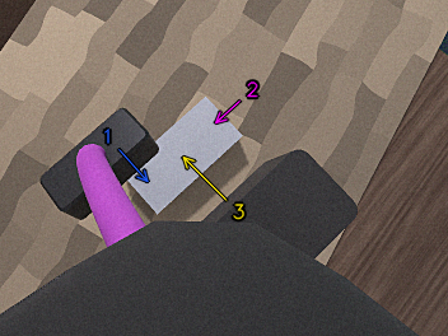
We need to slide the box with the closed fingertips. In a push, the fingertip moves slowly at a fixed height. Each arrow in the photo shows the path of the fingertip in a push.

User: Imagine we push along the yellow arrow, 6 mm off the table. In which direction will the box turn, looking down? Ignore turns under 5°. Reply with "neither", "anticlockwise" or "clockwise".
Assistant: neither
